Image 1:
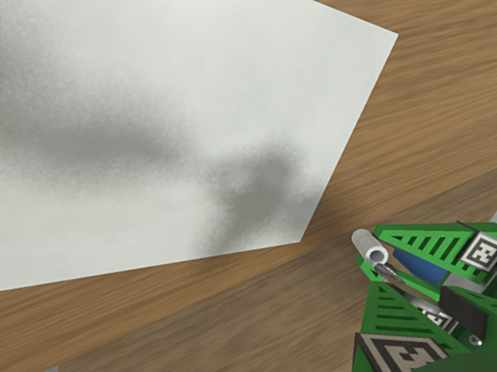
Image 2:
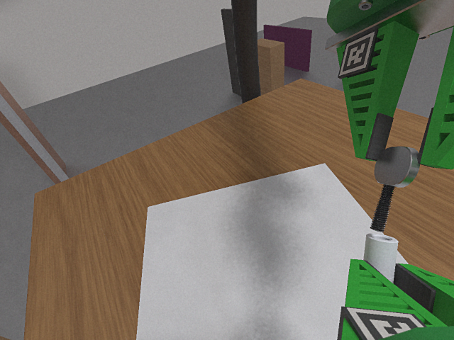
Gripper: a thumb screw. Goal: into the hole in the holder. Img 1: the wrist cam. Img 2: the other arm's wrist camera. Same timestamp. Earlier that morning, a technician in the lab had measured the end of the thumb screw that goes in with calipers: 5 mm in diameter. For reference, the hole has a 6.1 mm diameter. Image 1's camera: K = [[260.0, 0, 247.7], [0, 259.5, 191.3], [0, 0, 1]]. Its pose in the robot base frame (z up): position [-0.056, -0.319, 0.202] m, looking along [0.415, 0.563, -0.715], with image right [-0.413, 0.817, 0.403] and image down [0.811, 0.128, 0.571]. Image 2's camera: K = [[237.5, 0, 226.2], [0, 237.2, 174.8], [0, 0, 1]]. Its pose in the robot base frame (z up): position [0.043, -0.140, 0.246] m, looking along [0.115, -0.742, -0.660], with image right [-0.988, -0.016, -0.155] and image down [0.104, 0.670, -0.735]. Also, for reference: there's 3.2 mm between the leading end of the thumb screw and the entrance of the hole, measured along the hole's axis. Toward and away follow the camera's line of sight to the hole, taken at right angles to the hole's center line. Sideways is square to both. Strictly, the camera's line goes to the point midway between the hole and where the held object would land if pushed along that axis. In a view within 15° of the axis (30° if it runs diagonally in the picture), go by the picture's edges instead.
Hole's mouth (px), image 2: [381, 237]
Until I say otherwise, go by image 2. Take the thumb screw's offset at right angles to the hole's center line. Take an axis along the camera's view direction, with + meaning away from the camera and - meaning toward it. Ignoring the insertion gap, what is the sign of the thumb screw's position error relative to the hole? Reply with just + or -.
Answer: -
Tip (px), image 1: [379, 267]
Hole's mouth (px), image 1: [376, 256]
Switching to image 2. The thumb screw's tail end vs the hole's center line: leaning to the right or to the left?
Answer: Right
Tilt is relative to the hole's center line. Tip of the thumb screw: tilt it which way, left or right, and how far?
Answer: 7.4° to the right
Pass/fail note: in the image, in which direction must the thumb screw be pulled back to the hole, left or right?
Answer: Right
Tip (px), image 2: [376, 230]
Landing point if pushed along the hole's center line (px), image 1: [376, 264]
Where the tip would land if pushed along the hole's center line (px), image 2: [375, 238]
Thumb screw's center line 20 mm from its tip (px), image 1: [402, 287]
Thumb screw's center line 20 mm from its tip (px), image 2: [390, 180]
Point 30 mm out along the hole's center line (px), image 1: [405, 293]
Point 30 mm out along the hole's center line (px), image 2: [390, 162]
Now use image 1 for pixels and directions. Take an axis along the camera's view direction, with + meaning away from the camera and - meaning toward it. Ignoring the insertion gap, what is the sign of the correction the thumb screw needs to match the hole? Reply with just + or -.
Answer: -
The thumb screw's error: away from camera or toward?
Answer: Away from the camera.
